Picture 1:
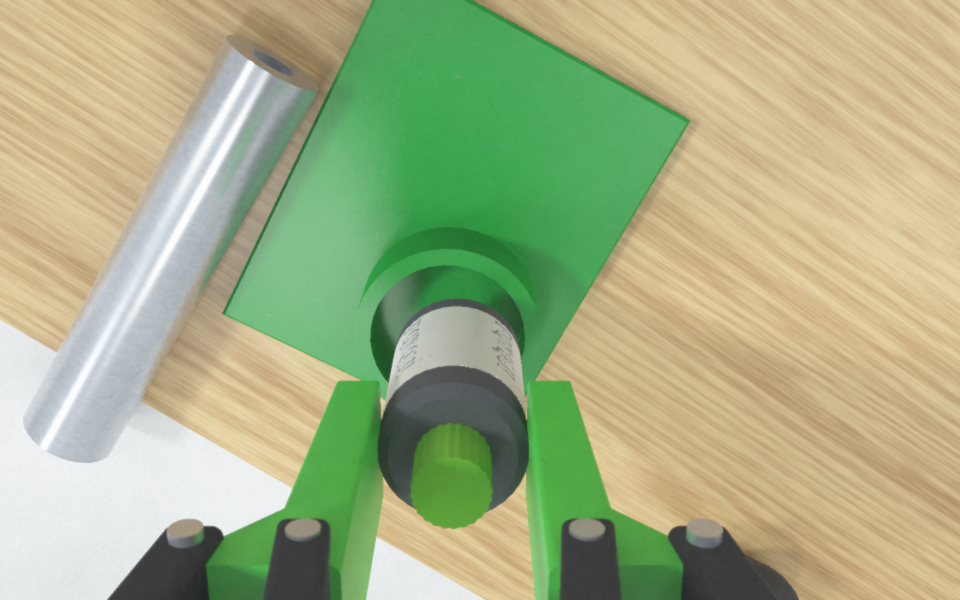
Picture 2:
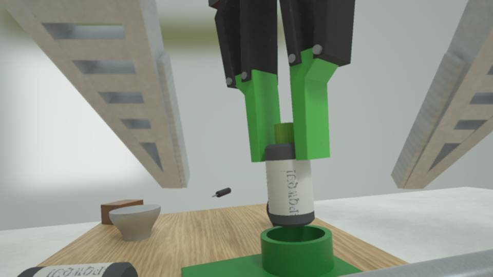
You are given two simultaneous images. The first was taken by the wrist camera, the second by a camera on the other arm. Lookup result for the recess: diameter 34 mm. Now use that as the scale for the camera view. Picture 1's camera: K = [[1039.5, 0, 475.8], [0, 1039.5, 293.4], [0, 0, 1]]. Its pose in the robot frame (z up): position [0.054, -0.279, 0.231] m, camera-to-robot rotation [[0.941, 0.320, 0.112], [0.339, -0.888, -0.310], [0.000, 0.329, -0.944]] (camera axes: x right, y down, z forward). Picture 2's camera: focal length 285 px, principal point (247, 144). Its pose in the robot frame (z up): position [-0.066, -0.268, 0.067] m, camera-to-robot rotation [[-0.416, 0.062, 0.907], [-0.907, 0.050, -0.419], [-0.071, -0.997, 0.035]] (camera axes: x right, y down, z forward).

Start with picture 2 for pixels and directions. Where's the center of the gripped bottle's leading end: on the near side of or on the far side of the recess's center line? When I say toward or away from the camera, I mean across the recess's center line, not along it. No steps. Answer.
far side
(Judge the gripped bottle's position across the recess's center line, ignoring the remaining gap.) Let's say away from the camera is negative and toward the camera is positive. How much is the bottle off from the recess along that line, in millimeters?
-2.2 mm
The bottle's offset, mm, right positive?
-1.3 mm
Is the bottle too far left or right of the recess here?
left
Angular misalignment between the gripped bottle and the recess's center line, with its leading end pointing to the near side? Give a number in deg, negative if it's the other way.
0
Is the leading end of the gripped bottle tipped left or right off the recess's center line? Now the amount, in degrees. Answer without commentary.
0°
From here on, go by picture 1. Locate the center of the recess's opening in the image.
(447, 339)
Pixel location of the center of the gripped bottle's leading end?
(457, 353)
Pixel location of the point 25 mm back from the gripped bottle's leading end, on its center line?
(455, 403)
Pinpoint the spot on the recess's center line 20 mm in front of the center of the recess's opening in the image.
(444, 375)
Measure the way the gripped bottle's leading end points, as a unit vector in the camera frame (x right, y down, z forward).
[0.00, -0.33, 0.94]
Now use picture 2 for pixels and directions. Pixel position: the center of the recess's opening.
(295, 233)
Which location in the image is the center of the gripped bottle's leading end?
(292, 222)
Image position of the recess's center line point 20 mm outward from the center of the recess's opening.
(292, 198)
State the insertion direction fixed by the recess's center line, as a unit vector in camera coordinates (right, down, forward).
[0.07, 1.00, -0.04]
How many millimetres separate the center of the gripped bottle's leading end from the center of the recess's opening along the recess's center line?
5.9 mm
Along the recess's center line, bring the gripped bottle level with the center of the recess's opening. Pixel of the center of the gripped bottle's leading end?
(293, 232)
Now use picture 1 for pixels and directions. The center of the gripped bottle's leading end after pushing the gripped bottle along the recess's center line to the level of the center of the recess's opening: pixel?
(458, 343)
